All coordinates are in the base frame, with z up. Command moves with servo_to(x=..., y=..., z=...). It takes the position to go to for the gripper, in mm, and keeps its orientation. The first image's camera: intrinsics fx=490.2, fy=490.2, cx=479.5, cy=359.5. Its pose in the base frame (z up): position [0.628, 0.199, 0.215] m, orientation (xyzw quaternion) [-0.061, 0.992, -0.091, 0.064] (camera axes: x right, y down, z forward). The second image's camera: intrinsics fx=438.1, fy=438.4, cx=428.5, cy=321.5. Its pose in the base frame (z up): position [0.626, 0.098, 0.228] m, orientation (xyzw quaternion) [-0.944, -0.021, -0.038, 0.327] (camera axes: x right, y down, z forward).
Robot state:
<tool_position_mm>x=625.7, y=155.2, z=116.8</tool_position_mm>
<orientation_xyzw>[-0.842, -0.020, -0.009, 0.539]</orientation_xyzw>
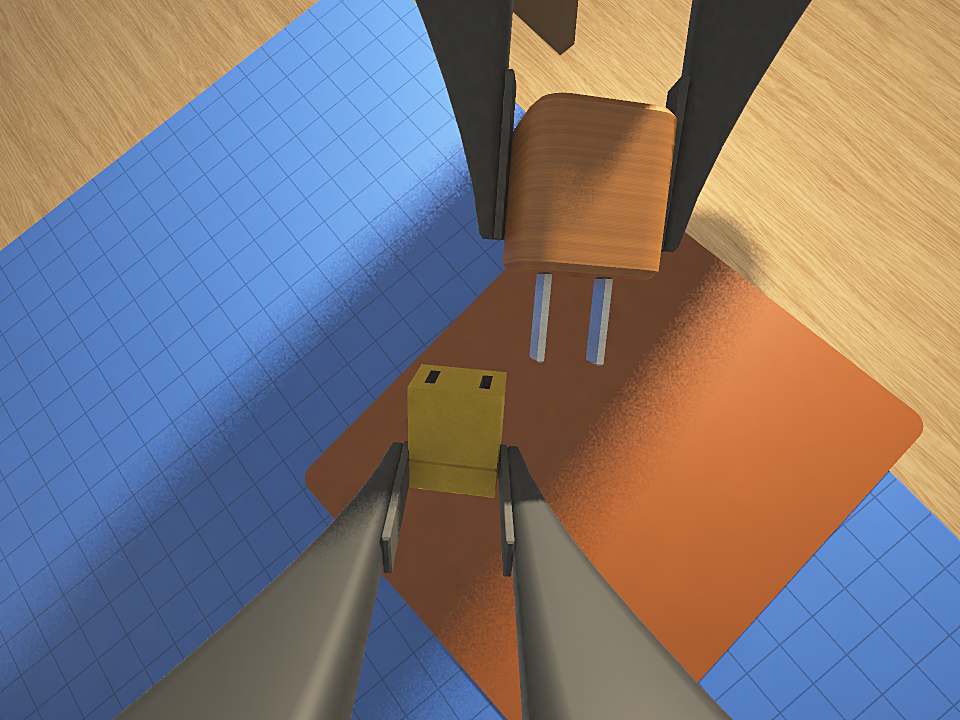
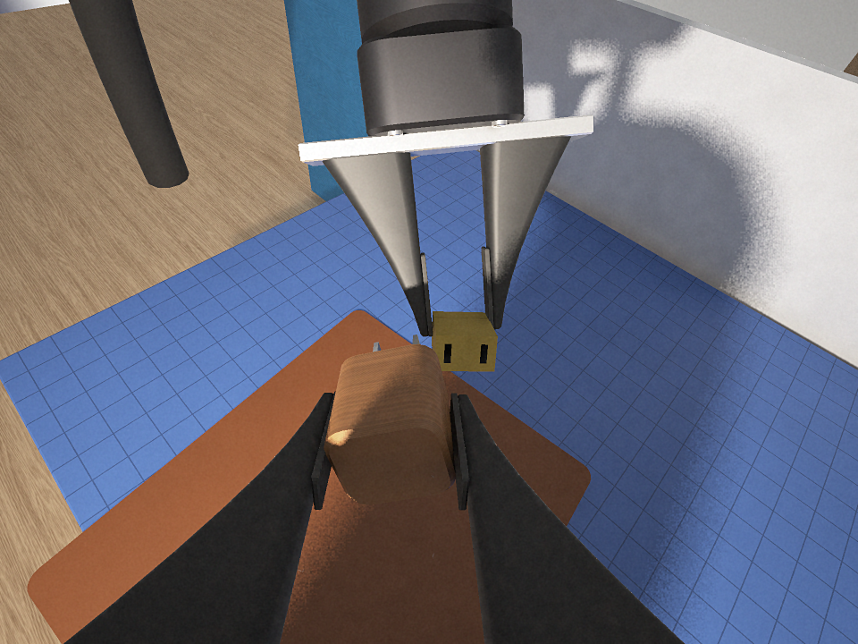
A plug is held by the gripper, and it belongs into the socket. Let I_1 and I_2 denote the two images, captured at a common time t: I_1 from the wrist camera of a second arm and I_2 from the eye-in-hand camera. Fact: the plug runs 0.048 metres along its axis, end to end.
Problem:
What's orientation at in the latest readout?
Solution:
[-0.842, -0.020, -0.009, 0.539]
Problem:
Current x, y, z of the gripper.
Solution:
x=625.7, y=155.2, z=116.8
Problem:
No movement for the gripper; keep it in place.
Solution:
servo_to(x=625.7, y=155.2, z=116.8)
